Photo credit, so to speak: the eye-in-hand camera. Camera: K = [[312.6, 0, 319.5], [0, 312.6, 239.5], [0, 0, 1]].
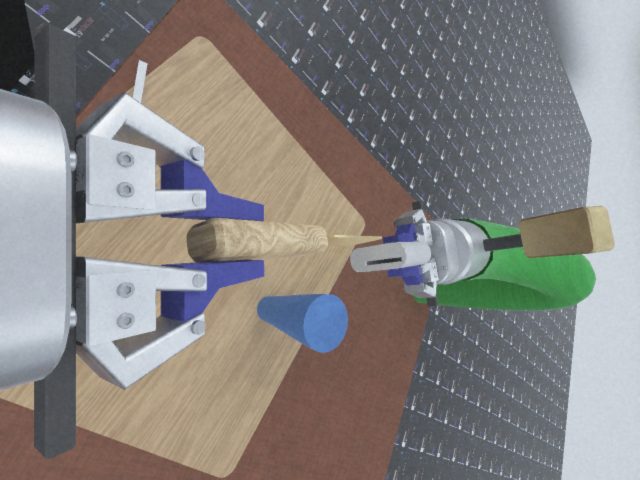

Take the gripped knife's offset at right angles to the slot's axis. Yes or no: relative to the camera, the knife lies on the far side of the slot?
Yes
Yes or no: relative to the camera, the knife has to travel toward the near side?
Yes
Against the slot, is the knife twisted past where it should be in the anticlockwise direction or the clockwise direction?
anticlockwise
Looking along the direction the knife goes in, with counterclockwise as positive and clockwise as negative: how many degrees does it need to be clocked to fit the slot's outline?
-3°
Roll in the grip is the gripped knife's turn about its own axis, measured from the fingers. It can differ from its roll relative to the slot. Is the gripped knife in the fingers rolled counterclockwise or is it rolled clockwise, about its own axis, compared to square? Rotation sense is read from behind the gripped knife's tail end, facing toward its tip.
counterclockwise
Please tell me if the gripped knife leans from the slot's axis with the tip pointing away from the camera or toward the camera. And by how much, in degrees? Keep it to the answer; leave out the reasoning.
away, 7°
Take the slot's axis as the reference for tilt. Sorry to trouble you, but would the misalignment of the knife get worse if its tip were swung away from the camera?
Yes
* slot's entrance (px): [382, 261]
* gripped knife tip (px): [369, 241]
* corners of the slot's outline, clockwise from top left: [365, 261], [400, 257], [401, 261], [366, 265]
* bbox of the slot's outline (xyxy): [365, 257, 401, 265]
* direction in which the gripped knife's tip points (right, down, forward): [0.55, 0.01, 0.83]
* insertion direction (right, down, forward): [0.65, -0.01, 0.76]
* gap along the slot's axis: 0.51 cm
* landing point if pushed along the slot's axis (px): [372, 241]
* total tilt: 7°
